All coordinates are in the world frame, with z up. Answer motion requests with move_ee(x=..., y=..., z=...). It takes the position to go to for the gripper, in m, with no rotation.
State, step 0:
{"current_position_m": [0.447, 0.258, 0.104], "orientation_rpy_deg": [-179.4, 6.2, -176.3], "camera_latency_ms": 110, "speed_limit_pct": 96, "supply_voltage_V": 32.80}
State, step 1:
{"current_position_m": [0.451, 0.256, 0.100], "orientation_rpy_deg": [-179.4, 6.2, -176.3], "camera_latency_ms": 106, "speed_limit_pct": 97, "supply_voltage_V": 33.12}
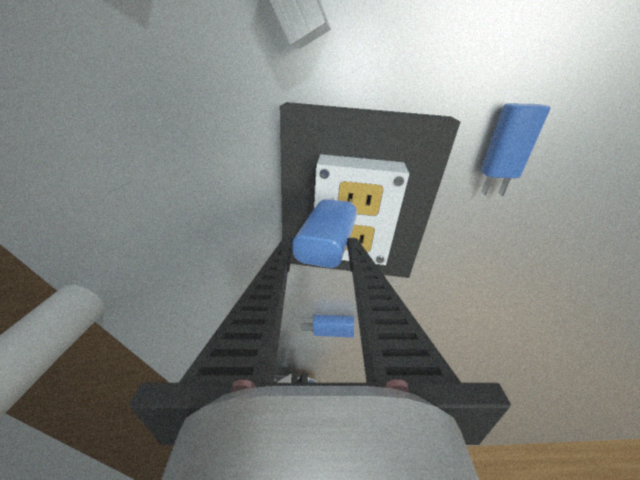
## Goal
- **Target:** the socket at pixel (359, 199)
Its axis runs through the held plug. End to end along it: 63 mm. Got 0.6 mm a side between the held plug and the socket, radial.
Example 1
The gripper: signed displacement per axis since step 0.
[0.004, -0.002, -0.004]
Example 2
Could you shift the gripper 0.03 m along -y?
move_ee(x=0.451, y=0.226, z=0.100)
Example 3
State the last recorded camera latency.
106 ms
